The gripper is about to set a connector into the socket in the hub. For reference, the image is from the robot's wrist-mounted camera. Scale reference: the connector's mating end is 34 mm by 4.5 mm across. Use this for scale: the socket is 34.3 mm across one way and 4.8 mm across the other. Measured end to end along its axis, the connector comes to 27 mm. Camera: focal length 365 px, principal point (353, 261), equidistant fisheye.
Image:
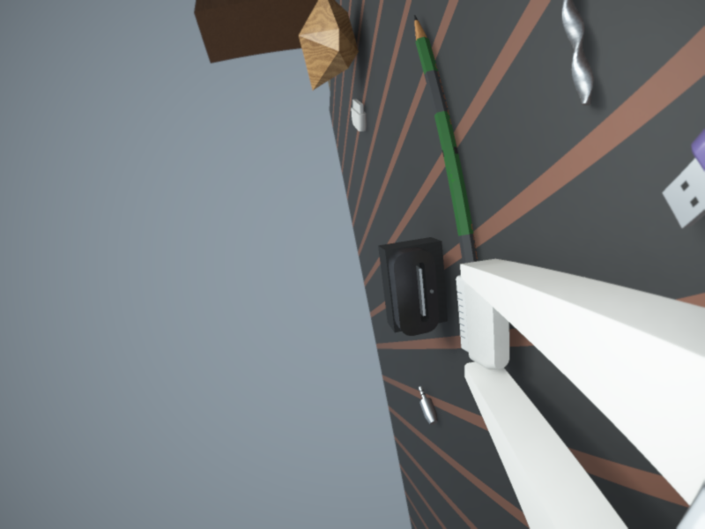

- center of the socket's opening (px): (422, 293)
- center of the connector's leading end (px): (463, 312)
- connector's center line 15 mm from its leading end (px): (482, 321)
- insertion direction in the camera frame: [-0.15, -0.18, 0.97]
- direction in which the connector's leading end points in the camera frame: [-0.28, -0.11, 0.95]
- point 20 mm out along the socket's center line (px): (436, 303)
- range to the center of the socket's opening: 20.0 cm
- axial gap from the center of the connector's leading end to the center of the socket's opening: 43.6 mm
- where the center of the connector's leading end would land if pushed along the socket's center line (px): (429, 287)
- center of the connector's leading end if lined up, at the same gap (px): (455, 319)
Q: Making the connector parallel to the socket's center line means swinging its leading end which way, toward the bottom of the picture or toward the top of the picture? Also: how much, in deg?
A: up, 4 degrees
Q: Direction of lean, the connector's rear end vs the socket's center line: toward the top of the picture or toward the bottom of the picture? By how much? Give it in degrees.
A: up, 4 degrees
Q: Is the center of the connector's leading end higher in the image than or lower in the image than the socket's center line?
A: higher
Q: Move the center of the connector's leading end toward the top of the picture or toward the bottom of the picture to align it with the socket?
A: down
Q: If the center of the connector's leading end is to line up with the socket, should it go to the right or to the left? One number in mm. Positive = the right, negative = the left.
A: -3.5
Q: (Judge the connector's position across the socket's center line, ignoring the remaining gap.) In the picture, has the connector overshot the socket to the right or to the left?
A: It has overshot to the right.
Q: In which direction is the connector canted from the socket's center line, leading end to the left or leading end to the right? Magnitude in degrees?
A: left, 7 degrees
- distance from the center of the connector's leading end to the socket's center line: 4.5 mm
